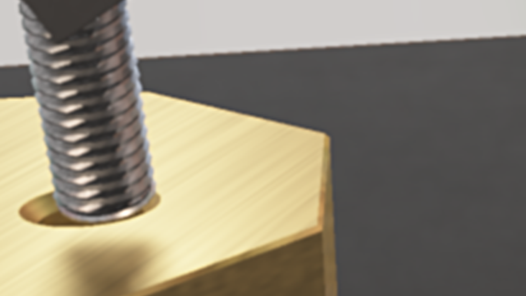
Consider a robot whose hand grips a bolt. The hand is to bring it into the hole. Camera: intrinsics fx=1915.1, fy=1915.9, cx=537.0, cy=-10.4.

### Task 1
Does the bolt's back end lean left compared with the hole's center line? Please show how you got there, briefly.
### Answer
Tip at (106, 197)
20 mm back along its center line: (81, 50)
If it were straight, that would be at (94, 32)
The difference has a component of 14.3 px left
At about 8.95 px/mm, that's 14.3 / 8.95 = 1.6 mm
Its back end leans asin(1.6 / 20) = 5° that way, so its tip points right
Answer: Yes
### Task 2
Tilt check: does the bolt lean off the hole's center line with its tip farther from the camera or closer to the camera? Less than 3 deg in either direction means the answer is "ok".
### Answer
Farther
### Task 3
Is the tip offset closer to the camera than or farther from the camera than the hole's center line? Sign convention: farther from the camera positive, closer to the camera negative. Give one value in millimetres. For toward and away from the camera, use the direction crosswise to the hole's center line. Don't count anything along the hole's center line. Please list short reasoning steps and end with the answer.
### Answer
Tip at (106, 197), hole at (90, 204)
Gap along the axis ≈ 3.7 mm
Pushed straight in, it lands at (109, 227)
Its miss has a component of 24.3 px closer to the camera
Scale that way ≈ 2.55 px/mm
Offset = 24.3 / 2.55 = 9.5 mm
Answer: -9.5
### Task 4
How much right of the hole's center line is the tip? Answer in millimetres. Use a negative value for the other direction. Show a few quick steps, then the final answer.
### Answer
Tip at (106, 197), hole at (90, 204)
Gap along the axis ≈ 3.7 mm
Pushed straight in, it lands at (109, 227)
Its miss has a component of 16.9 px right
Scale that way ≈ 8.49 px/mm
Offset = 16.9 / 8.49 = 2.0 mm
Answer: 2.0
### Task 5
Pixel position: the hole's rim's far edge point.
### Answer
(89, 189)
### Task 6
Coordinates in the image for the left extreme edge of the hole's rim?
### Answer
(35, 210)
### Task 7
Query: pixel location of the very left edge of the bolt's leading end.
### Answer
(57, 205)
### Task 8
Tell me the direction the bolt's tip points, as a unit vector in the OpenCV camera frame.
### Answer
[0.04, 0.88, 0.47]
